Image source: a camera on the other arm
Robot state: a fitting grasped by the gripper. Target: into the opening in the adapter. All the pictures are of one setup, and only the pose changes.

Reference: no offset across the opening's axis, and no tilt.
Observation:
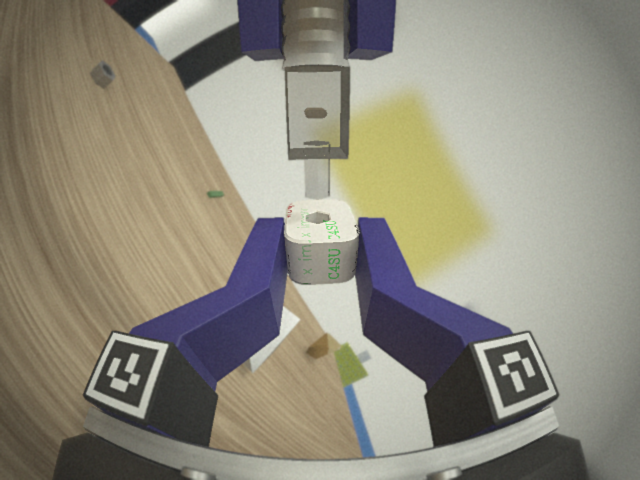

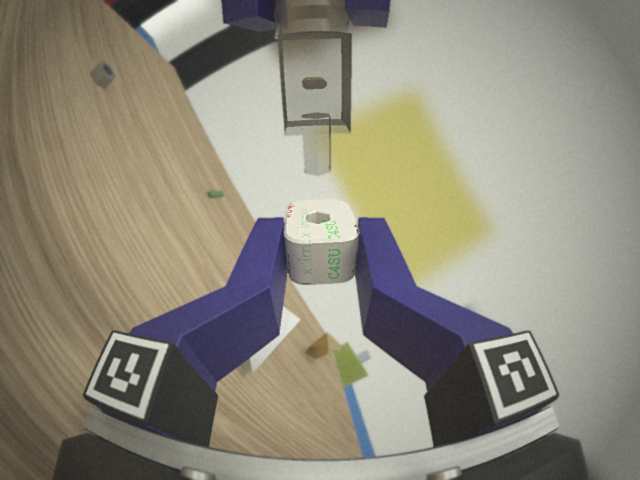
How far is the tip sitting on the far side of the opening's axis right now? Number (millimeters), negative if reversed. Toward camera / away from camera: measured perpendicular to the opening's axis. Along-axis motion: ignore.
-2
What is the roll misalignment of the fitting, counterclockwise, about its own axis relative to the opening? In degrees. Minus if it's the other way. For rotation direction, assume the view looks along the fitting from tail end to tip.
0
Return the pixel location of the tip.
[317, 170]
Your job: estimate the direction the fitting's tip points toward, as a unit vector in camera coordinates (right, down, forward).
[0.02, 0.76, 0.65]
